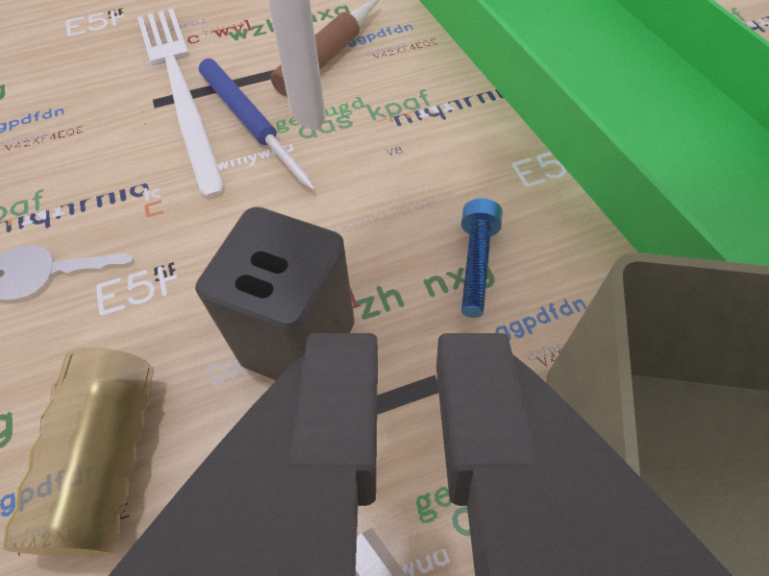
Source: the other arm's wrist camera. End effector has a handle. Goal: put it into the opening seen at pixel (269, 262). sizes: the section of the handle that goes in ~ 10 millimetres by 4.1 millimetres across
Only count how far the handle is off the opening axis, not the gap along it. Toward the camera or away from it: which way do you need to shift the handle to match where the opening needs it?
Toward

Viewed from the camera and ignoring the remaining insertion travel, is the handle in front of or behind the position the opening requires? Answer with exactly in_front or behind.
behind

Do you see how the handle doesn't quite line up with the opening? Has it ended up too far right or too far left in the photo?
It's ended up too far right.

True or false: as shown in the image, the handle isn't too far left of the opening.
True
